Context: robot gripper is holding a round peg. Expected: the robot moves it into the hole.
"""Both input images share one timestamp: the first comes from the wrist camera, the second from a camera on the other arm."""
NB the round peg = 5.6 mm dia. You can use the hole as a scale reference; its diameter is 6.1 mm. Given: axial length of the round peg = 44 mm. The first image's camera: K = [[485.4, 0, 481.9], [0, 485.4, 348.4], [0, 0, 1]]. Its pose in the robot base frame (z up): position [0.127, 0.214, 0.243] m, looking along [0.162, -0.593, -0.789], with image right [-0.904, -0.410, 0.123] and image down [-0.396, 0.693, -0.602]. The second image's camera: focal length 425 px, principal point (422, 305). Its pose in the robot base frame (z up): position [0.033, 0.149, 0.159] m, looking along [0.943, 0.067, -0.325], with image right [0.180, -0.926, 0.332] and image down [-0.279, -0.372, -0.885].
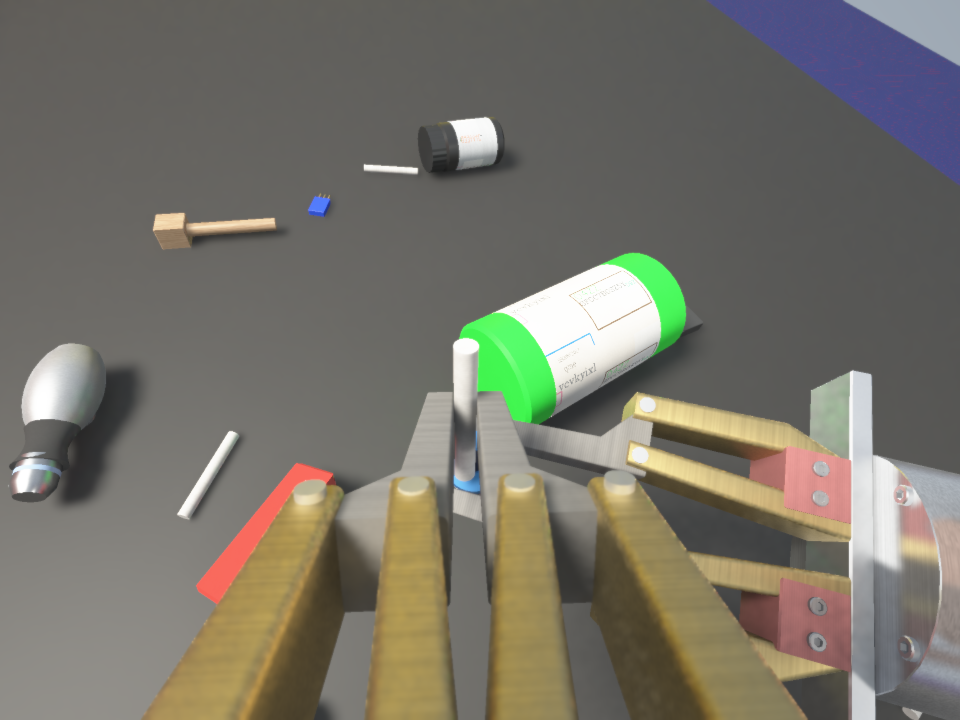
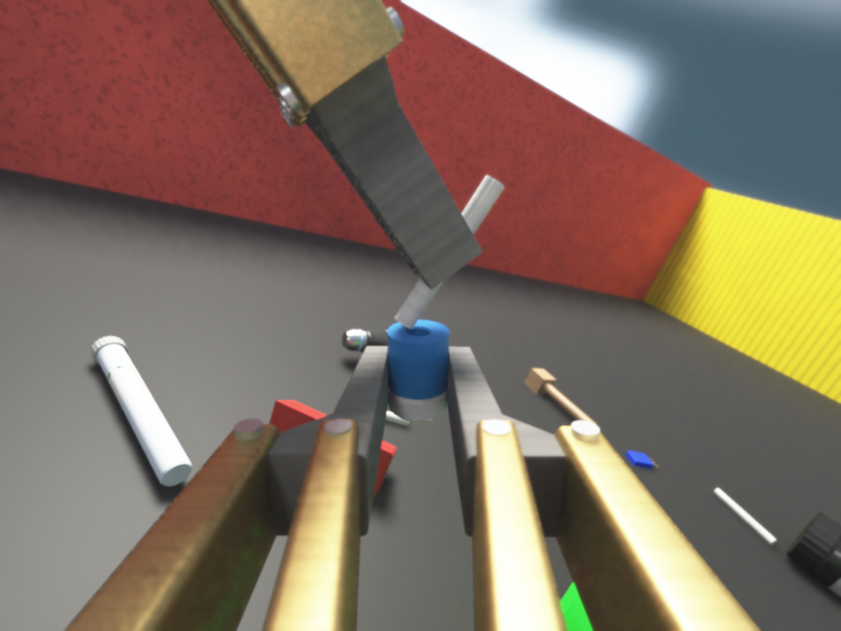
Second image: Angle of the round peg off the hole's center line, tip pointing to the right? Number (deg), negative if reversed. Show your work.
Tip at (403, 322)
30 mm back along its center line: (464, 228)
If it were straight, that would be at (403, 210)
The difference has a component of 62.8 px to the right
At about 3.93 px/mm, that's 62.8 / 3.93 = 16.0 mm
Its tail end leans asin(16.0 / 30) = 32° that way, so its tip points to the left
So: -32
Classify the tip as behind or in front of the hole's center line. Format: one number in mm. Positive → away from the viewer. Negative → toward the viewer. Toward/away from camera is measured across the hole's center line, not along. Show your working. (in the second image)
Tip at (403, 322), hole at (418, 331)
Gap along the axis ≈ 1.7 mm
Pushed straight in, it lands at (403, 328)
Its miss has a component of 2.4 px away from the viewer
Scale that way ≈ 1.41 px/mm
Offset = 2.4 / 1.41 = 1.7 mm
So: +1.7
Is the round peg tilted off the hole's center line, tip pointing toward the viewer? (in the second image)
yes
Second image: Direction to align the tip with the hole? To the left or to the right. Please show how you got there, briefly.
Tip at (403, 322), hole at (418, 331)
Gap along the axis ≈ 1.7 mm
Pushed straight in, it lands at (403, 328)
Its miss has a component of 15.0 px to the left
Scale that way ≈ 3.7 px/mm
Offset = 15.0 / 3.7 = 4.1 mm
So: right
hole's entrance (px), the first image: (474, 460)
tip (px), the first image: (464, 473)
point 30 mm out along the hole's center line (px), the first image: (475, 445)
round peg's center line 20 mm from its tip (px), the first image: (465, 422)
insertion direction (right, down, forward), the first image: [-0.03, 0.33, 0.94]
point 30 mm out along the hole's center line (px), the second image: (419, 218)
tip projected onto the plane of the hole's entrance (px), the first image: (464, 473)
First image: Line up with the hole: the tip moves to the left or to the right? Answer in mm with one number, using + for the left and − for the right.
-2.6
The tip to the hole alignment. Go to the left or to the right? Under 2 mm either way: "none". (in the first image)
right
